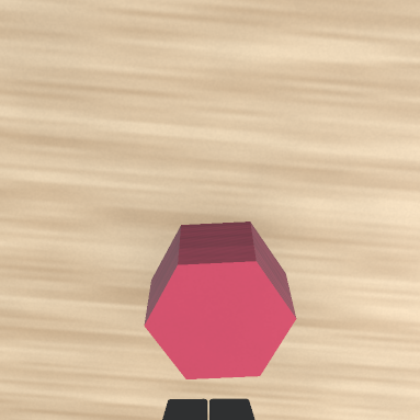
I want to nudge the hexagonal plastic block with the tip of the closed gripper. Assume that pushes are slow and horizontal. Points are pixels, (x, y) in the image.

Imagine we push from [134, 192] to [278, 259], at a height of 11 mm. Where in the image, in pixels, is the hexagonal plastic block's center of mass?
[219, 298]

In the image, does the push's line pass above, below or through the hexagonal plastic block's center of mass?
Above it

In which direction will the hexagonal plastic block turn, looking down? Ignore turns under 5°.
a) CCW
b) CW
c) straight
b
